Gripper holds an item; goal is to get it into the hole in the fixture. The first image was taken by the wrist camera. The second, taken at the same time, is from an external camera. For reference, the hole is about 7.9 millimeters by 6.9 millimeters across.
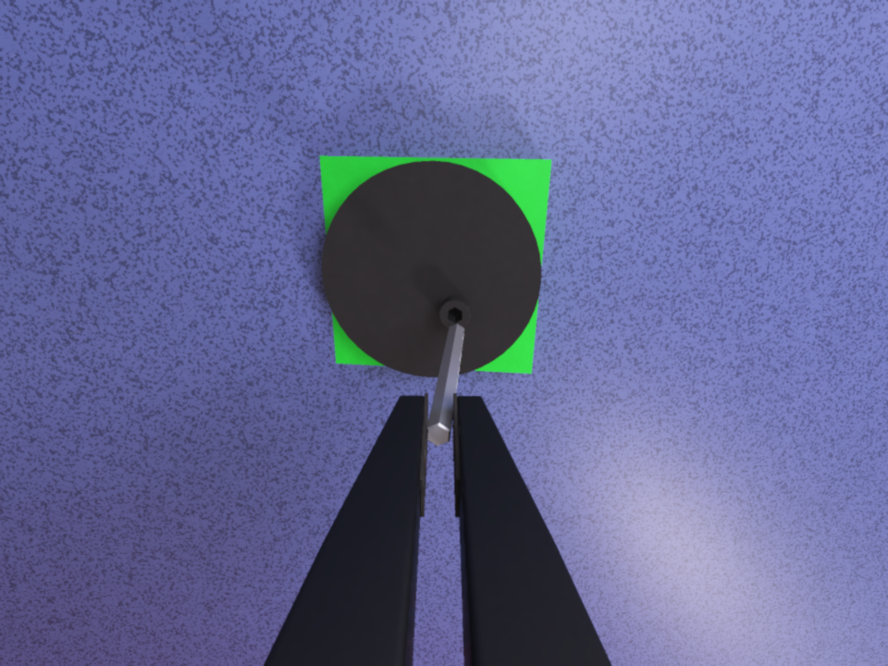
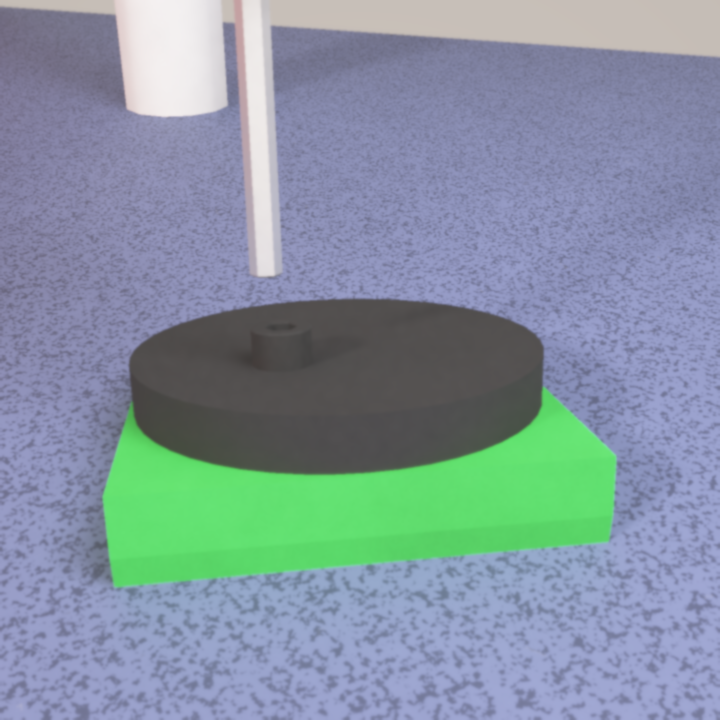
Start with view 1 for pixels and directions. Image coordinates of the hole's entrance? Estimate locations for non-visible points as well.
x=454, y=315
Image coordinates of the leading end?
x=456, y=331
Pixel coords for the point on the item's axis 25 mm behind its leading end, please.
x=452, y=354
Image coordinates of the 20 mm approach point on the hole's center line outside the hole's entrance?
x=451, y=330
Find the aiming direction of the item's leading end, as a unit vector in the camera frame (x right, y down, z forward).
[0.09, -0.36, 0.93]
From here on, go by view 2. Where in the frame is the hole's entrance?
x=281, y=326
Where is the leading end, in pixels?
x=266, y=275
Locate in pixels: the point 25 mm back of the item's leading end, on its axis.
x=260, y=166
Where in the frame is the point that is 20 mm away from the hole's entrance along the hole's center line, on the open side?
x=276, y=243
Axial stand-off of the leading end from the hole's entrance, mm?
12.9 mm
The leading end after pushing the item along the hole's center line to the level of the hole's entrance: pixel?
x=269, y=328
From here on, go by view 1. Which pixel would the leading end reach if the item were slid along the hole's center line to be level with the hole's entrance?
x=458, y=321
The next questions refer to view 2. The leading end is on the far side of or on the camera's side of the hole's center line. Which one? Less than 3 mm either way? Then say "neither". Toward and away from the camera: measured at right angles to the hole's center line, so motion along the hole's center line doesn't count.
neither
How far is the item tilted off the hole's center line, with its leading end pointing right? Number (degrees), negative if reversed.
0
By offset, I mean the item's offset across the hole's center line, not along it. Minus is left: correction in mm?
2.8 mm
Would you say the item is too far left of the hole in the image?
Yes
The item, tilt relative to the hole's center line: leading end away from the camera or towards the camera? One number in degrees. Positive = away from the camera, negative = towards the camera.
0
